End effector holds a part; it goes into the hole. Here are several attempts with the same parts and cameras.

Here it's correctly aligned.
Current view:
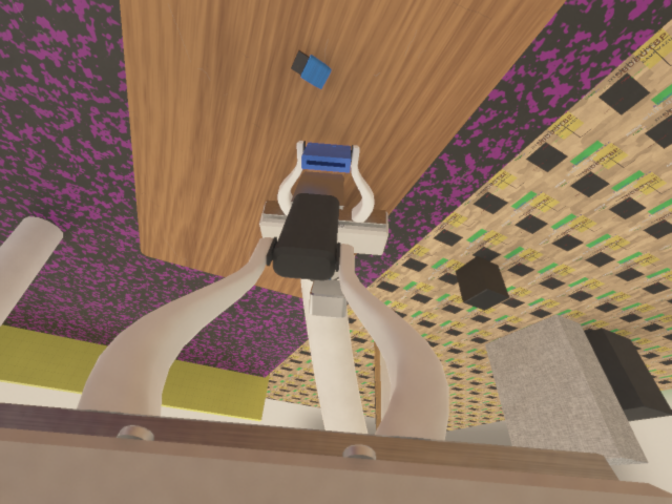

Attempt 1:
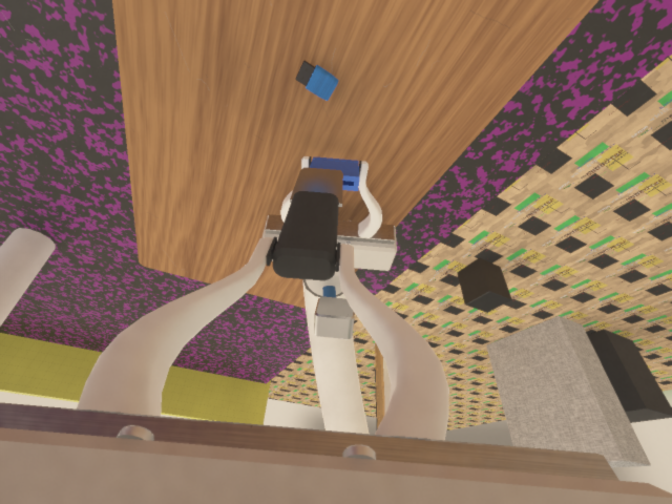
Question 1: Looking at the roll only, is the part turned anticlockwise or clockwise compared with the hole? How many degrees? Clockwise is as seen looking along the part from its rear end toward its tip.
0 degrees
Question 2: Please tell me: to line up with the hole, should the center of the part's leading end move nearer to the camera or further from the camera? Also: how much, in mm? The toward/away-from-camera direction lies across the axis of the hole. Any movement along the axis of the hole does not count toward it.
7.9 mm further
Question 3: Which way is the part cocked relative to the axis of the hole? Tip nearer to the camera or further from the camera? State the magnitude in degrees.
1 degree nearer
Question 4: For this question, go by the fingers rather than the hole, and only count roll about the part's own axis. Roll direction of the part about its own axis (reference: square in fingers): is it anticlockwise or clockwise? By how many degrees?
0 degrees
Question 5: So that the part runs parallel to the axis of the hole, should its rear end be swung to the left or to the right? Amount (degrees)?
1 degree left
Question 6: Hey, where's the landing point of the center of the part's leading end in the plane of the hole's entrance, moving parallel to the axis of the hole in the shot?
[322, 168]
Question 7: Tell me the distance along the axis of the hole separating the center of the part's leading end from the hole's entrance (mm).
2.3

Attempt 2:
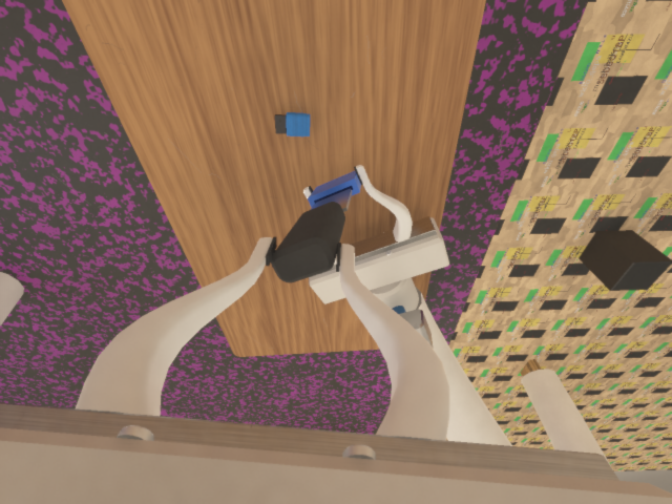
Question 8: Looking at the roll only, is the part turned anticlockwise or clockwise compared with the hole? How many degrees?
0 degrees
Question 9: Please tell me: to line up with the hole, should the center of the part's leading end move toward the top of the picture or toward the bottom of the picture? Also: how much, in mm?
0.3 mm up
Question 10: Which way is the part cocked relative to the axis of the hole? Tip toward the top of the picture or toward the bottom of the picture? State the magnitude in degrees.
0 degrees
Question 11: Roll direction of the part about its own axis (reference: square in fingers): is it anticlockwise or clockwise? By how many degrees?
28 degrees anticlockwise
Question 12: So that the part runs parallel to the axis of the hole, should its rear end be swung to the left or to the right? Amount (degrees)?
0 degrees
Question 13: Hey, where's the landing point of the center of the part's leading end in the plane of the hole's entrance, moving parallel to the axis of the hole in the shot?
[333, 195]
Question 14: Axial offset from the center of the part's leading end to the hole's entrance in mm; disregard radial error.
Unclear from nearly end-on: probably 0 to 12 mm. A side view would settle it.

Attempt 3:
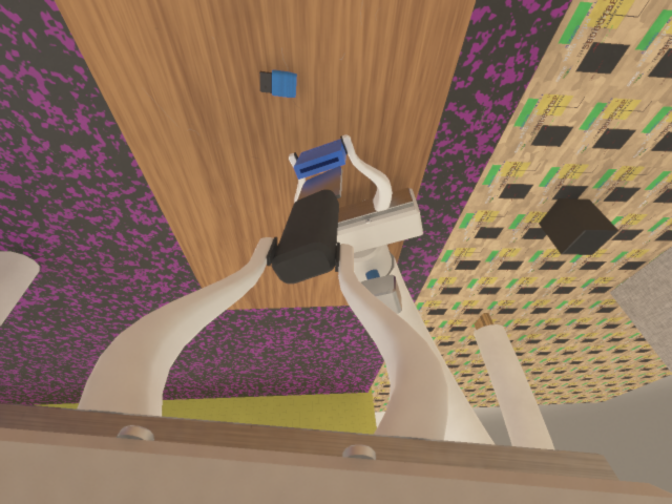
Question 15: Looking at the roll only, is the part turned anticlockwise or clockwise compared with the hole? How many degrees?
5 degrees anticlockwise
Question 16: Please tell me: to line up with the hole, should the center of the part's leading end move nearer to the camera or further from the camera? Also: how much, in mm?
0.5 mm nearer
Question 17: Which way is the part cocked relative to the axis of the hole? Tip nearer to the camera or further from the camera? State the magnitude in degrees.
0 degrees
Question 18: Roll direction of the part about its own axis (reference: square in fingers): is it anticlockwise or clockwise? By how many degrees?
28 degrees anticlockwise
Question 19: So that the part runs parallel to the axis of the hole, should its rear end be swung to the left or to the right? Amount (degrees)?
1 degree left
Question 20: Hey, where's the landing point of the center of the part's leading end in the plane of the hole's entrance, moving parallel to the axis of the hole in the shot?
[324, 168]
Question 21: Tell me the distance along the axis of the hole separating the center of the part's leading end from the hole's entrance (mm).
12.2
